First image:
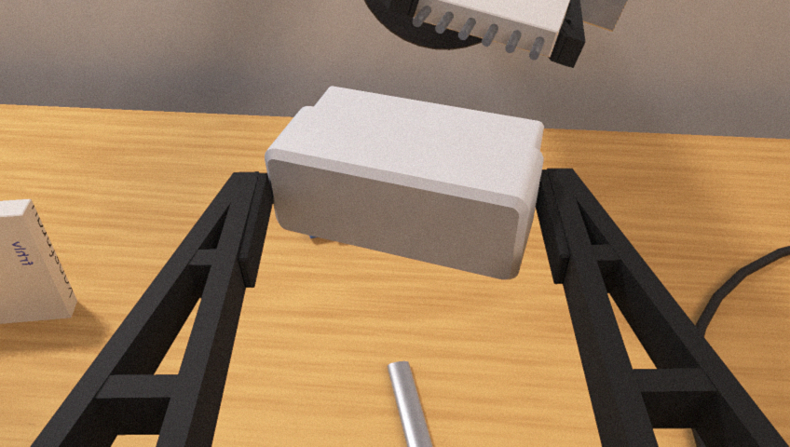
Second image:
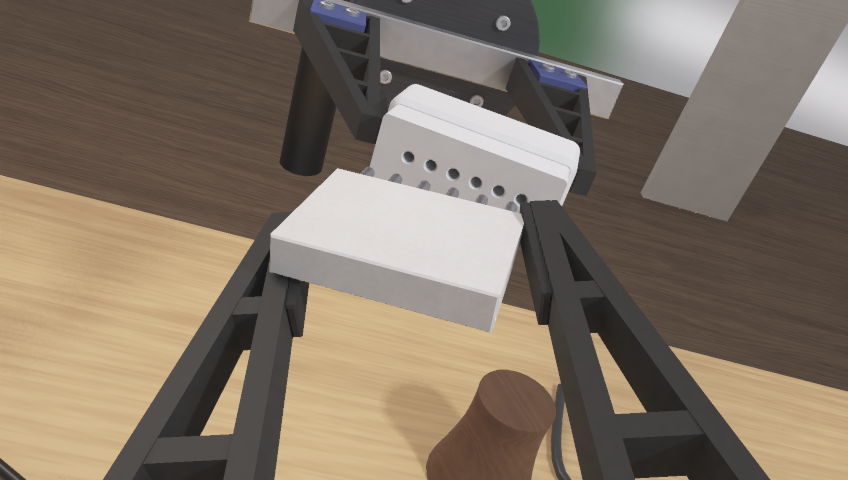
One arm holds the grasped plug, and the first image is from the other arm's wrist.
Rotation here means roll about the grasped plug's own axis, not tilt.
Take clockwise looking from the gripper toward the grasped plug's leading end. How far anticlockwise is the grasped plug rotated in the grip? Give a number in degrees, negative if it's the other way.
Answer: -10
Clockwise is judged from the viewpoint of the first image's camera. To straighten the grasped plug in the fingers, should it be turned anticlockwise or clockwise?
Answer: Clockwise
